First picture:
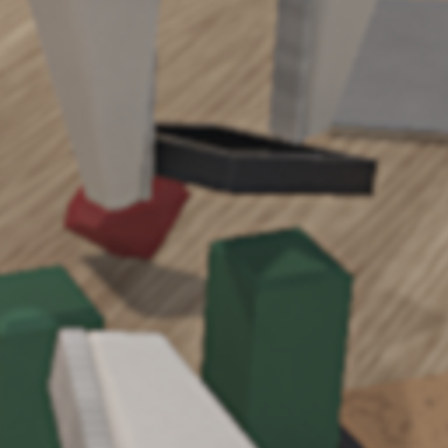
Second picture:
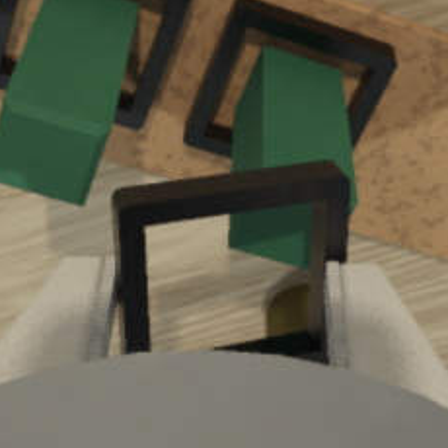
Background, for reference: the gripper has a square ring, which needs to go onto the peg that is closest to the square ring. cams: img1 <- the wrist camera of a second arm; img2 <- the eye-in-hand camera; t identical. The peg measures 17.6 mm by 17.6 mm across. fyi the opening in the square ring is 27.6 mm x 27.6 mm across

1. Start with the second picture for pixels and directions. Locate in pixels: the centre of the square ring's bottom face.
(227, 272)
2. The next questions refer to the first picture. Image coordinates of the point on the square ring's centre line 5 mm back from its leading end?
(224, 144)
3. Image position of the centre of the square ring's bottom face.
(219, 175)
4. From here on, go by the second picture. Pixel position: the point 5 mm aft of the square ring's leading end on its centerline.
(236, 289)
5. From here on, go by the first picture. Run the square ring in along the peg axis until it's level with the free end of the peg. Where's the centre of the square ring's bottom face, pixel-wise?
(214, 259)
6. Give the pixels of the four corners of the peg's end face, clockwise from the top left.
(220, 237), (299, 225), (343, 265), (261, 279)
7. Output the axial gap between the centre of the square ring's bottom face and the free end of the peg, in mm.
15.8 mm
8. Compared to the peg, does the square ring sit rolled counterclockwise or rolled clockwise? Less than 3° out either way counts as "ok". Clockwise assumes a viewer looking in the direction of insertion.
counterclockwise
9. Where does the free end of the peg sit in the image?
(280, 251)
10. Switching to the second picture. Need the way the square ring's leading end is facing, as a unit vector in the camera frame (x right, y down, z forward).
[-0.32, -0.40, 0.86]
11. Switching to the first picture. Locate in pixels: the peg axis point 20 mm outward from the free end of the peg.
(289, 143)
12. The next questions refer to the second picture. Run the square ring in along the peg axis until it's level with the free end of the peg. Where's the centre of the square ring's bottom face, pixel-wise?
(230, 208)
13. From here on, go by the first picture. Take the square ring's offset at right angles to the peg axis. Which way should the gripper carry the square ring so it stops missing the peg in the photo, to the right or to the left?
It should carry it to the right.
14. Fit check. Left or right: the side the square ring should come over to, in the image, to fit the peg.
Right
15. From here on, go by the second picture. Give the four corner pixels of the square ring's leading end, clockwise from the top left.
(109, 187), (336, 157), (328, 344), (122, 384)
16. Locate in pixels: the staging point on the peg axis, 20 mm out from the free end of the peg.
(295, 313)
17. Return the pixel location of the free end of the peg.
(292, 230)
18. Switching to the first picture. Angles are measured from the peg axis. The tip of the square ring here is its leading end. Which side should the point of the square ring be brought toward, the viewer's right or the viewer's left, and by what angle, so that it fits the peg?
The viewer's right, 4°
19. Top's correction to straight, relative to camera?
20° toward the camera.
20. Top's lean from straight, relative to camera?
20° away from the camera.
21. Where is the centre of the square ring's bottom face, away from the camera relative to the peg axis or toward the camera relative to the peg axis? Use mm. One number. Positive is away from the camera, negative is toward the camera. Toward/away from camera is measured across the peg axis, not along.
-4.9
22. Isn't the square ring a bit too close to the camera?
Yes
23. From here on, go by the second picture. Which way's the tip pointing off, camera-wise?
Away from the camera.
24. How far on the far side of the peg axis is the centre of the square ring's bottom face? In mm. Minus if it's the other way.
-4.9
